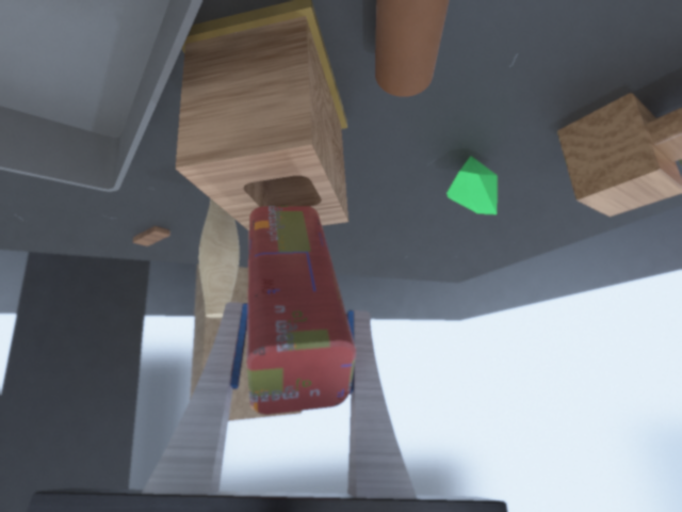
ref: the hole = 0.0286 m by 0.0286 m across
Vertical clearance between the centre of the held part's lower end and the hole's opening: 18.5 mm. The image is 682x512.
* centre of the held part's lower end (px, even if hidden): (284, 235)
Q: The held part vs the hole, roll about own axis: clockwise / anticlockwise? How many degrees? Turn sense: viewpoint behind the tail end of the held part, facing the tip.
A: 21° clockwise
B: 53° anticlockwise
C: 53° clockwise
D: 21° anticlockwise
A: A
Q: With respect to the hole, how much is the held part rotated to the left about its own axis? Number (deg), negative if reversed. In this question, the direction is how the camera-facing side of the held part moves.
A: -21
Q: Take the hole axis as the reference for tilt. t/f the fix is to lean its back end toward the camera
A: false
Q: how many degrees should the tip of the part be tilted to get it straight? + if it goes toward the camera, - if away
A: +36°
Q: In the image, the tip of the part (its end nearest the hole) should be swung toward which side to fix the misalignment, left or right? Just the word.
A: right
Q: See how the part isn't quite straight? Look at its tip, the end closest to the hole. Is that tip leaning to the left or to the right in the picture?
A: Left
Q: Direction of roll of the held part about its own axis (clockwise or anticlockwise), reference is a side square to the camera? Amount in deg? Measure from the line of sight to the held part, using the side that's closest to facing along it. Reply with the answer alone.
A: 6° clockwise
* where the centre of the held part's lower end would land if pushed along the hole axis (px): (283, 194)
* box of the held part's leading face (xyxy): [251, 207, 317, 261]
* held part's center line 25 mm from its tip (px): (289, 271)
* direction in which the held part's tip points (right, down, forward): [-0.18, -0.58, 0.80]
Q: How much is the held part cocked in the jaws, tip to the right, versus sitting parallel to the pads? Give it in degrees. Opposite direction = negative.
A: -9
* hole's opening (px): (284, 195)
